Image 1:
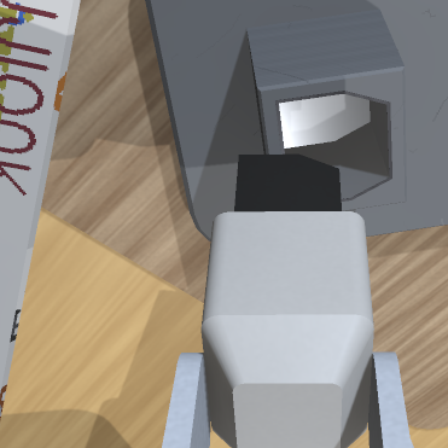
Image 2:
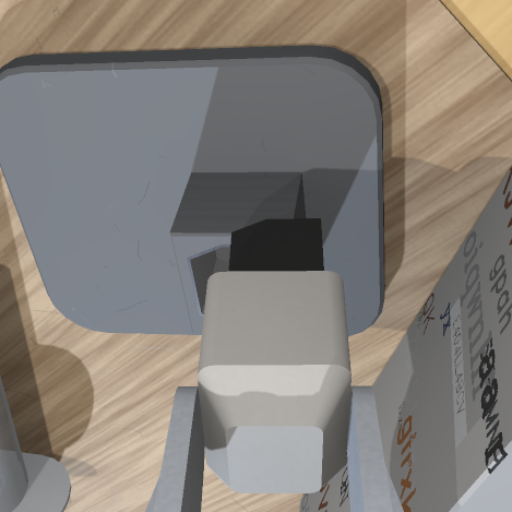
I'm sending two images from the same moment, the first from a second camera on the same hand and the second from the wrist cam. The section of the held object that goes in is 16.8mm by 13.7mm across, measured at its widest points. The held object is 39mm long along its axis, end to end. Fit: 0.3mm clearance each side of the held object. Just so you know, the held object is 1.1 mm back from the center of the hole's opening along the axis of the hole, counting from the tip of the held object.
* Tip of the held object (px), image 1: [290, 201]
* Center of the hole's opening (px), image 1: [336, 149]
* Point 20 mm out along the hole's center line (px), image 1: [362, 241]
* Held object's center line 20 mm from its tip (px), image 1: [289, 301]
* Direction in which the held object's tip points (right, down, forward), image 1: [0.01, -0.65, 0.76]
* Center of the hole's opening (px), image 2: [237, 287]
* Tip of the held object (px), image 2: [276, 260]
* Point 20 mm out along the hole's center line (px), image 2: [216, 378]
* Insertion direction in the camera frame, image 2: [0.13, -0.66, 0.74]
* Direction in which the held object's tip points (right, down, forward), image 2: [0.01, -0.65, 0.76]
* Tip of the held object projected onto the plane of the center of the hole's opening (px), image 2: [277, 256]
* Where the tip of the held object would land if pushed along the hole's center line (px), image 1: [289, 196]
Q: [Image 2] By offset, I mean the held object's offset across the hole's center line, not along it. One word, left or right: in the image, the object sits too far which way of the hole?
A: right
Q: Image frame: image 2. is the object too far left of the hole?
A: no
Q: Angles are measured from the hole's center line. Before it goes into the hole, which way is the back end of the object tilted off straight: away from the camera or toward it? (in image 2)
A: The back end is tilted 3° toward the camera.
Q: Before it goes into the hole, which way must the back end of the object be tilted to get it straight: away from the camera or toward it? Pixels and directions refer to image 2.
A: The back end must be tilted 3° away from the camera.
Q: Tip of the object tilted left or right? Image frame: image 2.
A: Left
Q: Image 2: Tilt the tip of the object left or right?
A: Right
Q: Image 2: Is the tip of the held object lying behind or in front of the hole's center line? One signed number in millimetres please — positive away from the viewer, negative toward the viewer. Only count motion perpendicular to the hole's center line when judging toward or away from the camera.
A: -8.7
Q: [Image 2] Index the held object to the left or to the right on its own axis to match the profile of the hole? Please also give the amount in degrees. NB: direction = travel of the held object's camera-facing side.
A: 5° left
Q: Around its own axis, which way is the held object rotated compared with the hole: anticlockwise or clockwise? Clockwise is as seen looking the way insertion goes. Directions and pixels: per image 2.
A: Clockwise
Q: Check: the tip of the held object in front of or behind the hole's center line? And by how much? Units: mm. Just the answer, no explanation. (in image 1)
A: 6.1 mm behind
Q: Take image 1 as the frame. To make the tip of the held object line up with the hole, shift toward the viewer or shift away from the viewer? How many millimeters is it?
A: 6.1 mm toward
